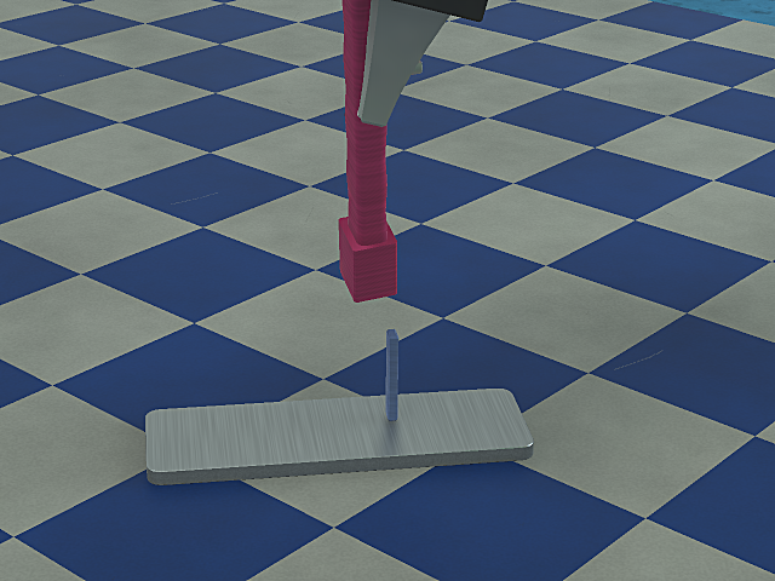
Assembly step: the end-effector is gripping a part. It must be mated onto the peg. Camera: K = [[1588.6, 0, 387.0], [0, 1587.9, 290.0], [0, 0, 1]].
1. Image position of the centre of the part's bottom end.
(368, 282)
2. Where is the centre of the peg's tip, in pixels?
(392, 332)
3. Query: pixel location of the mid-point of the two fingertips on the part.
(364, 109)
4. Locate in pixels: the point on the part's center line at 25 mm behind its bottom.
(367, 202)
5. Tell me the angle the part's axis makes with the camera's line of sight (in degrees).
51
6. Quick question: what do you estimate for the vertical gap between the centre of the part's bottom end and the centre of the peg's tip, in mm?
12.9
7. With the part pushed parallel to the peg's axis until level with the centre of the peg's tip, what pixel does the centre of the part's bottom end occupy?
(368, 329)
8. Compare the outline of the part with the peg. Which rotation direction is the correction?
Clockwise
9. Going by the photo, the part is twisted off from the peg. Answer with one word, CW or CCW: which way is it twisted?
CCW
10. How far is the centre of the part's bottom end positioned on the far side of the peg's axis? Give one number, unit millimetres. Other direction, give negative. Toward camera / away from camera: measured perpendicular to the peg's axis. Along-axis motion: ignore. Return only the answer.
1.7
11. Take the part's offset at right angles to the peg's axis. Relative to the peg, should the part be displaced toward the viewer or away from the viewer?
Toward the viewer
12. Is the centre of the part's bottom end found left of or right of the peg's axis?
left
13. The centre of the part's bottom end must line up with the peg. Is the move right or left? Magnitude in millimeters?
6.2 mm right
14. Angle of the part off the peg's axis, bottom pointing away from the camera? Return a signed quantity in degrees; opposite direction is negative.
15
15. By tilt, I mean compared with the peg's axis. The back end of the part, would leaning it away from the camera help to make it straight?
Yes
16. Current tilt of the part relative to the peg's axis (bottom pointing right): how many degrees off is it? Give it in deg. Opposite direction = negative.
1
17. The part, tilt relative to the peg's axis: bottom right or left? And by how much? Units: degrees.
1° right
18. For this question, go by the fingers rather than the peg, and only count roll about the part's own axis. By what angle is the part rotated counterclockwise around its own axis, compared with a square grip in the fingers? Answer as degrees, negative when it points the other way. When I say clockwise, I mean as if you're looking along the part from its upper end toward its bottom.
9
